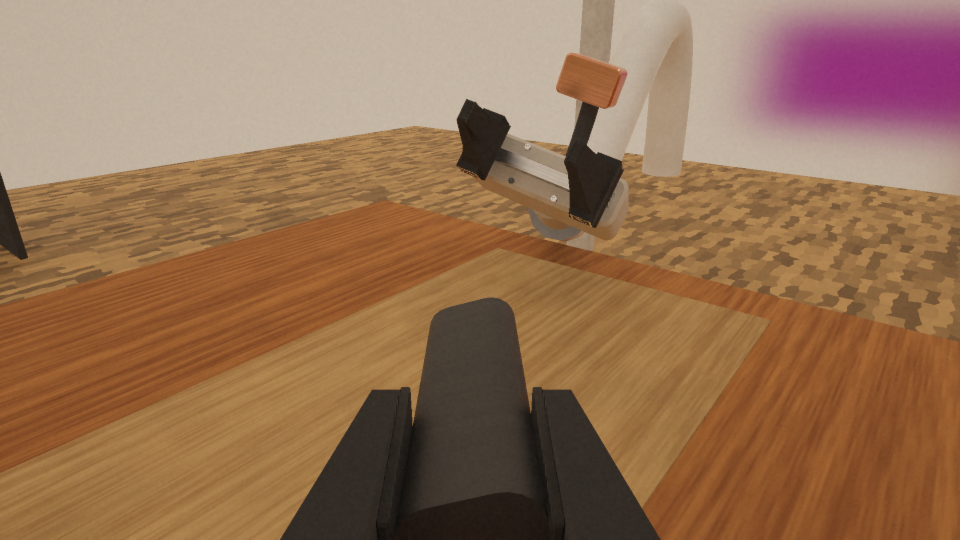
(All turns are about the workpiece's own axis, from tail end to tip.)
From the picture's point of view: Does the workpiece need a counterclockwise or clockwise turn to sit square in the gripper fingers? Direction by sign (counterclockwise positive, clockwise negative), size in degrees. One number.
-15
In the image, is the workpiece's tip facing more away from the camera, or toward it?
Away
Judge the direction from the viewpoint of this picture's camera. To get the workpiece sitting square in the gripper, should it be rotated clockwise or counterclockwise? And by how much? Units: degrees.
15° clockwise
